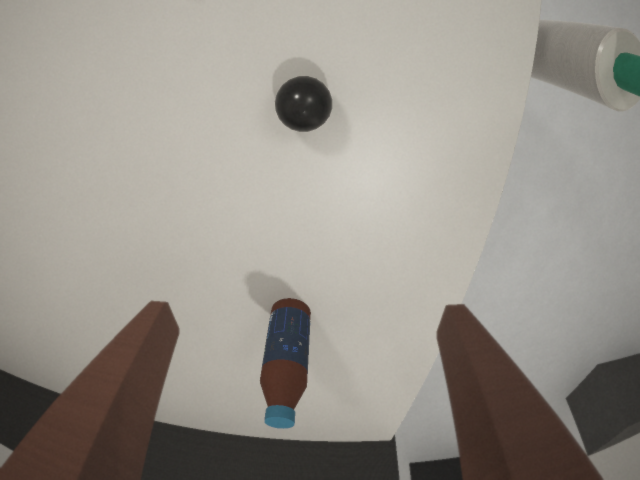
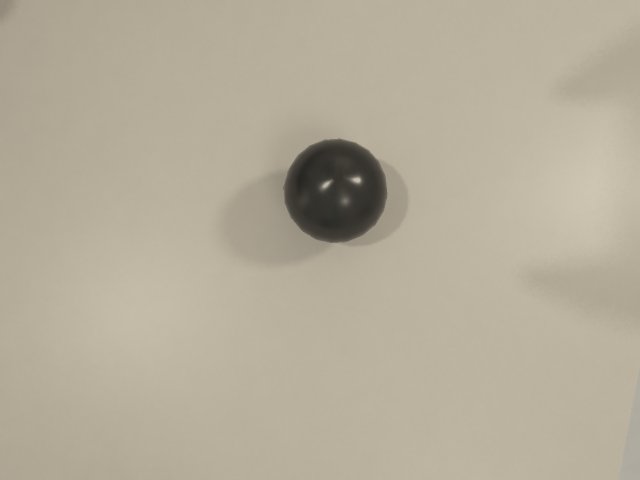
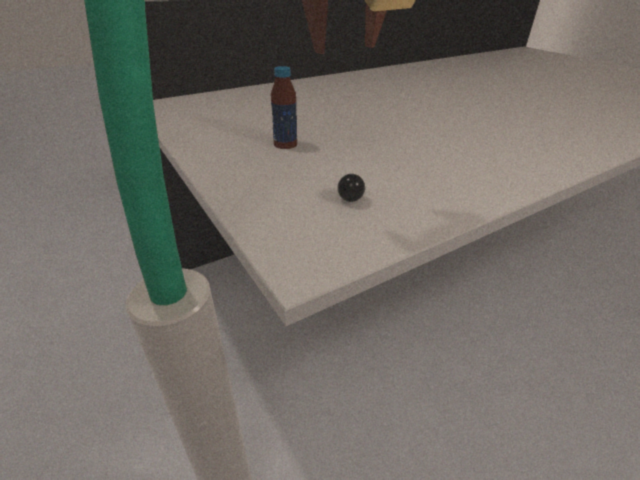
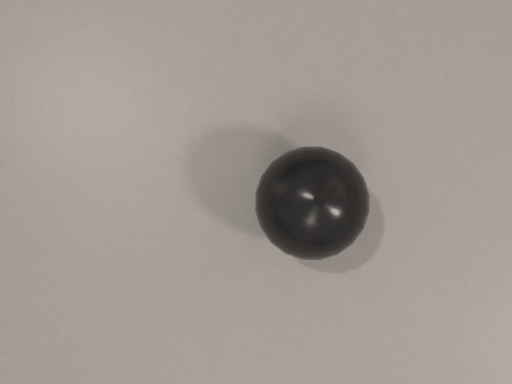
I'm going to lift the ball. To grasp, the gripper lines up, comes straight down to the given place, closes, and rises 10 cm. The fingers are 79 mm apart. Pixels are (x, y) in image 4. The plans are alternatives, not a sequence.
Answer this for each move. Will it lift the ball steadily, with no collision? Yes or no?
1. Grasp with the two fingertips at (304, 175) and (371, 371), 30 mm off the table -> No
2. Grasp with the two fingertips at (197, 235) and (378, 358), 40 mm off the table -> No
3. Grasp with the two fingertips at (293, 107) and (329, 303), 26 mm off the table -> Yes
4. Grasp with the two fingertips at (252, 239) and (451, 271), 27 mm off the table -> No
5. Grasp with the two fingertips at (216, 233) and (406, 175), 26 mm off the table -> Yes
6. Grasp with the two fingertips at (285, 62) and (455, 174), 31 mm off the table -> No
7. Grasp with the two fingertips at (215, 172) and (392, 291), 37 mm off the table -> No
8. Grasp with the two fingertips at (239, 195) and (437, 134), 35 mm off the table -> No
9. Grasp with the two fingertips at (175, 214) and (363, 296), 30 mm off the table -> No
